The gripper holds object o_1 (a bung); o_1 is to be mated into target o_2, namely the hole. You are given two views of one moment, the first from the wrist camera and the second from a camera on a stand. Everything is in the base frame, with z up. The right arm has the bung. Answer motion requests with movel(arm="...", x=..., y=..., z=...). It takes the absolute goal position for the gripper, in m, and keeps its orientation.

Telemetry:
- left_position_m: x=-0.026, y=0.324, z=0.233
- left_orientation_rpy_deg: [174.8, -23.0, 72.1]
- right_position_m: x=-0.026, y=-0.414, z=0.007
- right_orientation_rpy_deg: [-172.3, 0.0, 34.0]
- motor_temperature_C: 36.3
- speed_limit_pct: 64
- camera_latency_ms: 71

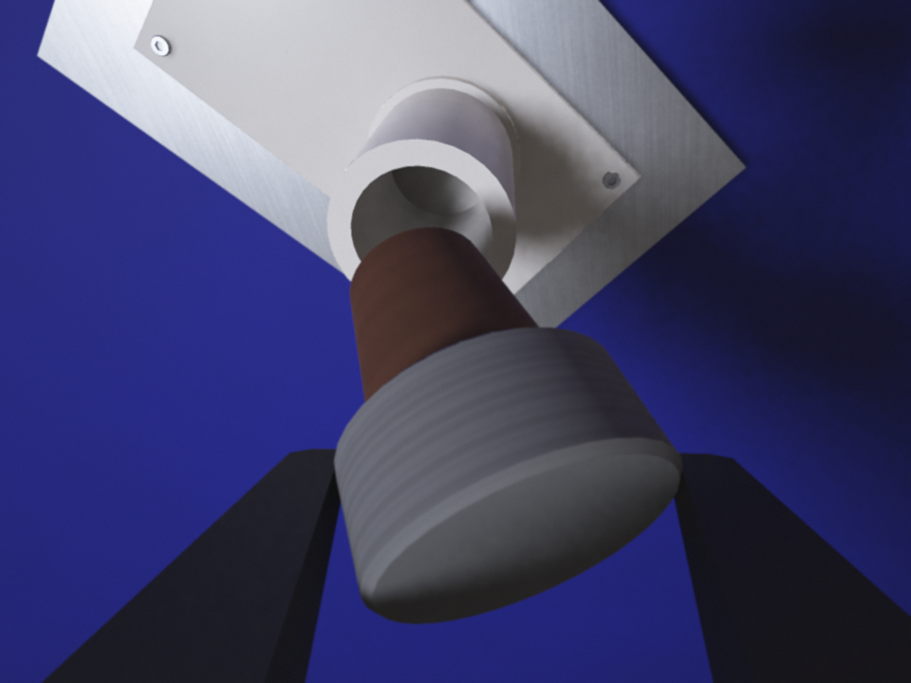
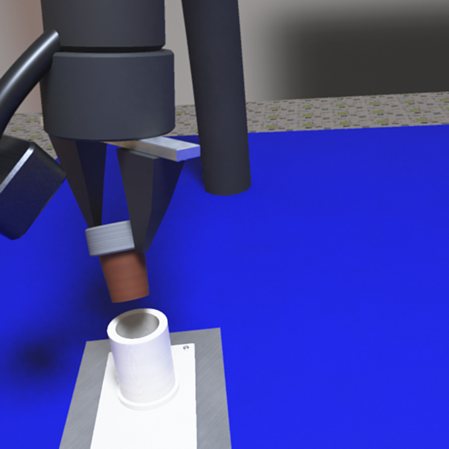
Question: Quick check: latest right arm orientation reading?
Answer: [-172.3, 0.0, 34.0]

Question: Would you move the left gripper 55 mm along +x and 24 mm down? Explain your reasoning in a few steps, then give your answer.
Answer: Now at x=-0.026, y=0.324, z=0.233
Move by x=0.055, y=0.000, z=-0.024
x: -0.026 + 0.055 = 0.029
y: 0.324 + 0.000 = 0.324
z: 0.233 - 0.024 = 0.209
So: movel(arm="left", x=0.029, y=0.324, z=0.209)

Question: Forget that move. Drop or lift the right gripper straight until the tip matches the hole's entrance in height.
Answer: movel(arm="right", x=-0.026, y=-0.414, z=-0.012)
